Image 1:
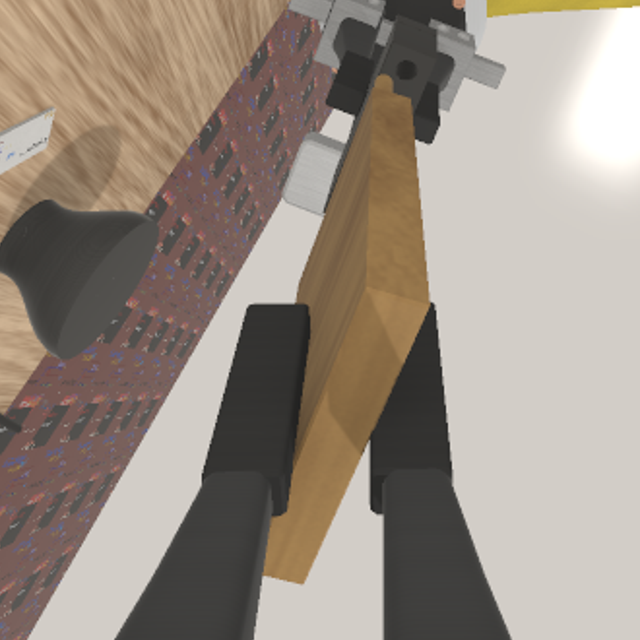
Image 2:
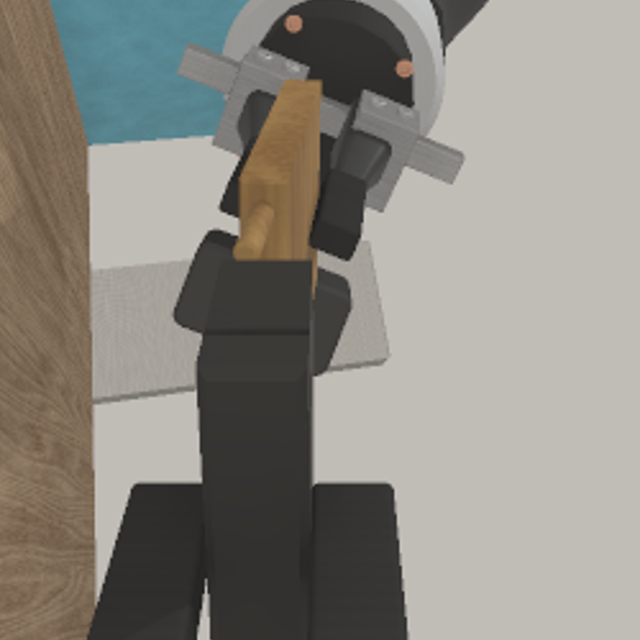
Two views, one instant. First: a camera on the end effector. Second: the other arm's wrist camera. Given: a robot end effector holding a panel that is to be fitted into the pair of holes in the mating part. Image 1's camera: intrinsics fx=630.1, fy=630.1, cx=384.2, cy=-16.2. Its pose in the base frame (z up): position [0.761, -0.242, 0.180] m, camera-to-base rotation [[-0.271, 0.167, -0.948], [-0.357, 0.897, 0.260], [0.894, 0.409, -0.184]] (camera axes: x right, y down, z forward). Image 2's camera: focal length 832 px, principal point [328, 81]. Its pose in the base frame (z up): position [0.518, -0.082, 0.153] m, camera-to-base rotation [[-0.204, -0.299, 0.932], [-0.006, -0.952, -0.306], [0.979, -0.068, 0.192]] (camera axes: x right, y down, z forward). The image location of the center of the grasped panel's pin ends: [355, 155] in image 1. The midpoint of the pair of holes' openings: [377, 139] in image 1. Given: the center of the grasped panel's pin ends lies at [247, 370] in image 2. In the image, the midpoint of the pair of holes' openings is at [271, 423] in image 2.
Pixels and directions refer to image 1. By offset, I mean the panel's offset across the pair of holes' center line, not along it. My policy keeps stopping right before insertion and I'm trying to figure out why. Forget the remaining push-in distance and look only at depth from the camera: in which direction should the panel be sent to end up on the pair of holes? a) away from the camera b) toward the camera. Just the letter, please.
a

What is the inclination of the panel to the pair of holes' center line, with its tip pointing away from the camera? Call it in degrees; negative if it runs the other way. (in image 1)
-1

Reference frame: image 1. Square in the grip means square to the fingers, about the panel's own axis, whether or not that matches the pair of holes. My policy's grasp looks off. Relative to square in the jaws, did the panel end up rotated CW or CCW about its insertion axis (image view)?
CW

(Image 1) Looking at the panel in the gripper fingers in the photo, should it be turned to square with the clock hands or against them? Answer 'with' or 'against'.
against

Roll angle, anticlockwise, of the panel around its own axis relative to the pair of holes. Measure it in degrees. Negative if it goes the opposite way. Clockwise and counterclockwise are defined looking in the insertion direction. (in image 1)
+1

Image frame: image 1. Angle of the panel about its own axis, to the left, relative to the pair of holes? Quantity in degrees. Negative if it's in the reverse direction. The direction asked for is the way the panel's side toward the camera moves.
+1

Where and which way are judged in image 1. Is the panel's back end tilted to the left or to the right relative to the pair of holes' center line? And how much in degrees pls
5 degrees right

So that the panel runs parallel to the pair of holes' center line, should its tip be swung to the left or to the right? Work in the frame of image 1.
Right

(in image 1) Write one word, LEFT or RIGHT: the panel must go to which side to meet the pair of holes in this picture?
RIGHT

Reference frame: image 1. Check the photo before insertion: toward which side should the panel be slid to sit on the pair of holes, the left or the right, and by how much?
The right, 4.5 mm
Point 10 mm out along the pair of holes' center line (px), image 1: [373, 158]
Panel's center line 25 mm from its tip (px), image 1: [350, 223]
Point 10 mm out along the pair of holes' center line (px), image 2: [275, 378]
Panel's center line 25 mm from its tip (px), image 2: [272, 284]
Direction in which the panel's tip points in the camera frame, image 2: [-0.09, 0.30, -0.95]
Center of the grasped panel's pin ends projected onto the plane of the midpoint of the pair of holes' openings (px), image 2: [238, 426]
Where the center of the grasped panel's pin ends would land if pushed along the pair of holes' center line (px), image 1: [361, 131]
